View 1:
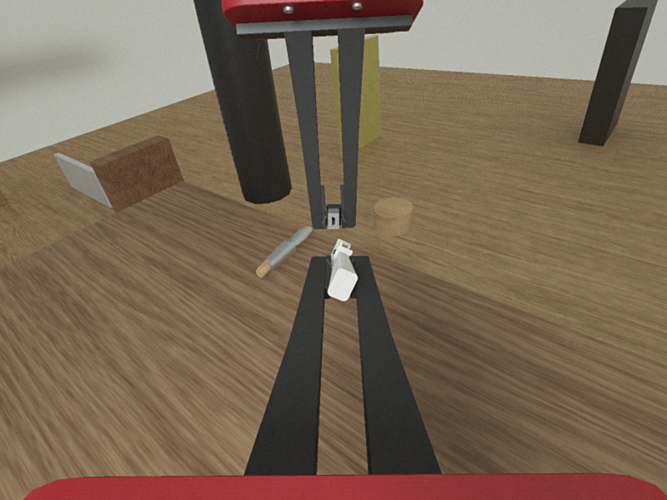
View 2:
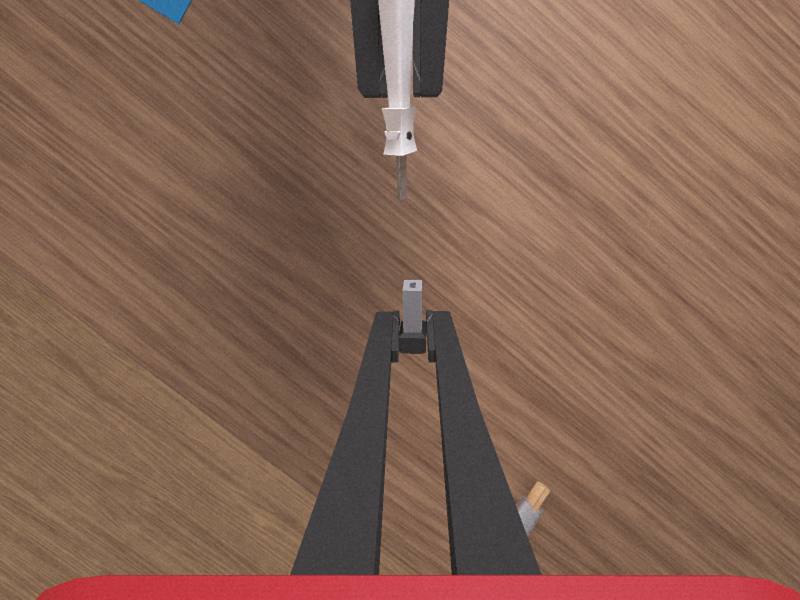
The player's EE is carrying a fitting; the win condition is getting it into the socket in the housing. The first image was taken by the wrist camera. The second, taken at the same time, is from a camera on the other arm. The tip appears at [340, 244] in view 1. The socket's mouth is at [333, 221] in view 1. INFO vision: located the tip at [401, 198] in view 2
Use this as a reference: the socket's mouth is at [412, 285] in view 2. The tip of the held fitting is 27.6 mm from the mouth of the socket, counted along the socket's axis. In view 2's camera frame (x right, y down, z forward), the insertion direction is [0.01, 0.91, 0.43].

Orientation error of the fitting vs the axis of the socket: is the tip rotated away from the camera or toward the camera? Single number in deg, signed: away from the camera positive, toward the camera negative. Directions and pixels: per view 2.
1.1
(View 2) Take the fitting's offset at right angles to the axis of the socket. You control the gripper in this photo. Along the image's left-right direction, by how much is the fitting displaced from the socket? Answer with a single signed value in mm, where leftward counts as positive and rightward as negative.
+3.2 mm
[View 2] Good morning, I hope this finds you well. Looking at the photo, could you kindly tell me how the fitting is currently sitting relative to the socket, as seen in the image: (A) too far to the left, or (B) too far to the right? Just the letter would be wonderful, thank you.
A
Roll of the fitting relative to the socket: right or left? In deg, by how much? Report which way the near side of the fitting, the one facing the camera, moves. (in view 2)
Unclear from this view: somewhere between 35.0 deg left and 6.0 deg left. A closer look or another angle would help.
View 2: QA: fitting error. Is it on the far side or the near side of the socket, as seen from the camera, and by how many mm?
Far side, 6.7 mm
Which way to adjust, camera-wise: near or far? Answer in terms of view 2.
Near.
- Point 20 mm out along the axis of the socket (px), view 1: [333, 228]
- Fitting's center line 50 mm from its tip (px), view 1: [341, 274]
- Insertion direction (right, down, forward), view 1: [0.00, -0.28, 0.96]
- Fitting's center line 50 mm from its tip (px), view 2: [397, 20]
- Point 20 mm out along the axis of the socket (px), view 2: [412, 227]
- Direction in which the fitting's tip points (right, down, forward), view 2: [0.02, 0.90, 0.44]
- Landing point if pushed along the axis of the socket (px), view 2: [403, 277]
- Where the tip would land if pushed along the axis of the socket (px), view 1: [339, 232]
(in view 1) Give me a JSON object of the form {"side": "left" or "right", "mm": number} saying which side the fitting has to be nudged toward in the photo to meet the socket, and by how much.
{"side": "left", "mm": 3.6}
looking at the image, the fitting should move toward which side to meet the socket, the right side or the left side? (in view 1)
the left side
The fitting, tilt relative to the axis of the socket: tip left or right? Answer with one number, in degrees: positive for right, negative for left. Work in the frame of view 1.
-0.4
